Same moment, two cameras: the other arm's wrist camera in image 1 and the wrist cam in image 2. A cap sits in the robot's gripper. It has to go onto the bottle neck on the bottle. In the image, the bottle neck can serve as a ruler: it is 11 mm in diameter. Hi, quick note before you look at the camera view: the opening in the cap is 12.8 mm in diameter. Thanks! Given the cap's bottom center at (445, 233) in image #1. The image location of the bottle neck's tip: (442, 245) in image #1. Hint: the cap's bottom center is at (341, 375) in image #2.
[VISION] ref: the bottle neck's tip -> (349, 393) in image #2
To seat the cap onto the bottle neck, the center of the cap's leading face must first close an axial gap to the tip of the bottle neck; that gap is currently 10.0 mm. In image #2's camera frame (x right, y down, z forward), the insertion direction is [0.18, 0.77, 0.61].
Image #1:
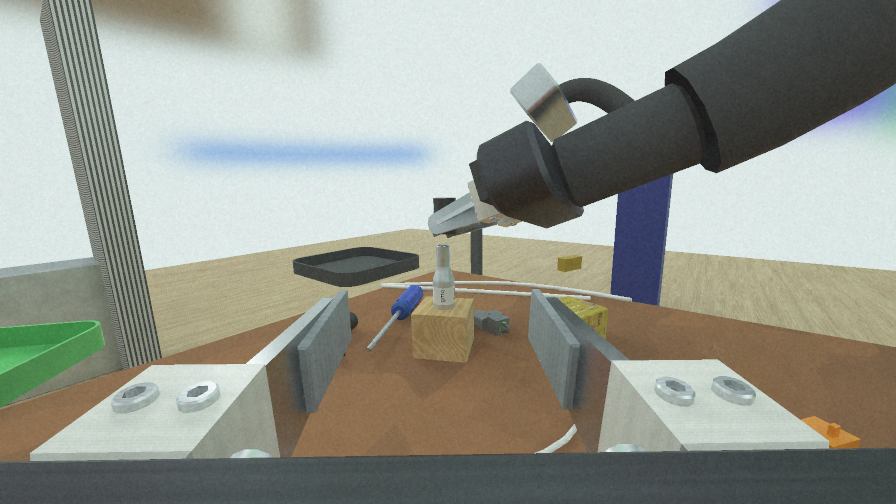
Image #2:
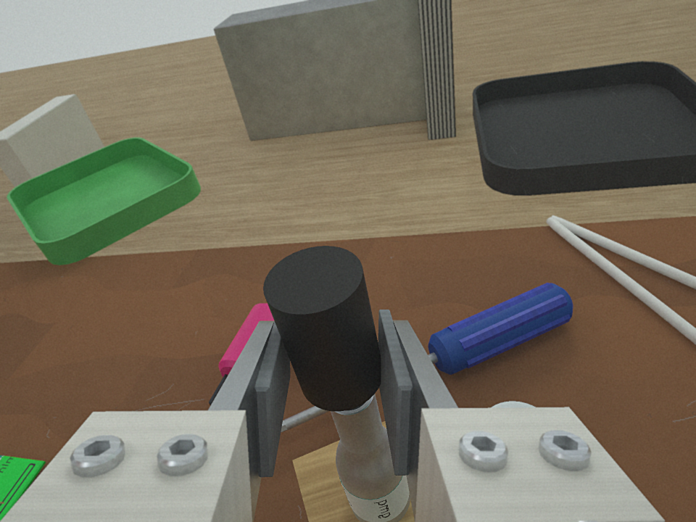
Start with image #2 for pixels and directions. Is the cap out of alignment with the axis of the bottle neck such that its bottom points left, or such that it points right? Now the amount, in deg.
0 deg
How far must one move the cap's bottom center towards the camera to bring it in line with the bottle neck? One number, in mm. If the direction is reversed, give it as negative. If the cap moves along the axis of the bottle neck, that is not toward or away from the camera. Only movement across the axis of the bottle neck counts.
-2
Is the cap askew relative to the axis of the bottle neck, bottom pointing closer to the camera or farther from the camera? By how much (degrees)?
0 deg
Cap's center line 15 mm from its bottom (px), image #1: (444, 214)
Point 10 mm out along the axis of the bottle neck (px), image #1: (442, 232)
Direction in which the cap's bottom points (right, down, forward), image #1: [0.02, 0.98, 0.19]
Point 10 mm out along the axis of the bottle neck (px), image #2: (341, 365)
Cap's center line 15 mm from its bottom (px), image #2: (327, 326)
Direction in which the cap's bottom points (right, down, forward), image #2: [0.18, 0.77, 0.61]
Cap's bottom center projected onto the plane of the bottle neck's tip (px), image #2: (349, 402)
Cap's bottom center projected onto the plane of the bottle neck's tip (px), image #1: (445, 245)
